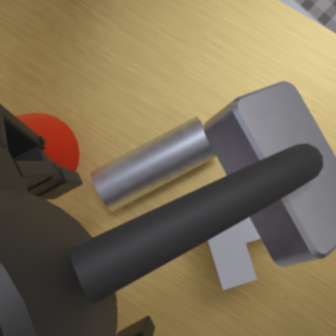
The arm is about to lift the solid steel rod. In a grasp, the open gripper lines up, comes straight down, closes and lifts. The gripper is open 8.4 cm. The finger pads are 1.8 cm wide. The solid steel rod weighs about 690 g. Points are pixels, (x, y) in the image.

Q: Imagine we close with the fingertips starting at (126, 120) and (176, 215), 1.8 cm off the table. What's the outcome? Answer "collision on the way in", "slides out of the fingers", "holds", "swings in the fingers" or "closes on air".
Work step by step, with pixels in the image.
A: Way in: clear.
The fingers overlap it by 1.8 cm from their tips.
Width at the pads: 3.4 cm
Once gripped, the pads press on it about 5° from head-on.
Weight: about 690 g
Center of mass: (155, 163), 0.4 cm horizontally from the middle of where it's gripped
The pads can hold that.
Answer: holds
